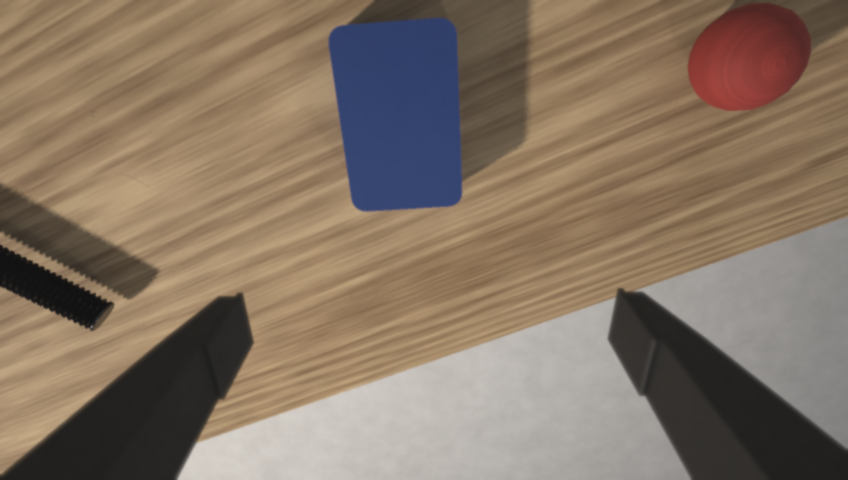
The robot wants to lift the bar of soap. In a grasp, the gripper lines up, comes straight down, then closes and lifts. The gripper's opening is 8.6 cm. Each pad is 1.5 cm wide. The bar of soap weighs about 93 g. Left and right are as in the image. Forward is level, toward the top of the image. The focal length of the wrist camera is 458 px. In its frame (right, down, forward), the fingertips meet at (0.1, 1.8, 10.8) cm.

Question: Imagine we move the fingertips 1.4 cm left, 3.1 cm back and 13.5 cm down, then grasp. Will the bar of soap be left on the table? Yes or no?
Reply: Yes

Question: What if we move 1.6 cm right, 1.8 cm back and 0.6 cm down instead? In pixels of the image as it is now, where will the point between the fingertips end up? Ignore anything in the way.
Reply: (488, 358)

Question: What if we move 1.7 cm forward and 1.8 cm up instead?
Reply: (431, 298)

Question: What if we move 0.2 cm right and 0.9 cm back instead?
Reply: (436, 345)

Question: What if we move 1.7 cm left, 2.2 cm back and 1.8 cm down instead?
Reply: (369, 339)

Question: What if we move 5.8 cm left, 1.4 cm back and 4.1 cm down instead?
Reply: (254, 276)

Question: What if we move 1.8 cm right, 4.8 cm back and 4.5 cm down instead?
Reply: (476, 350)

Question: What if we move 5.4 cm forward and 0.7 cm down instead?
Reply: (431, 69)
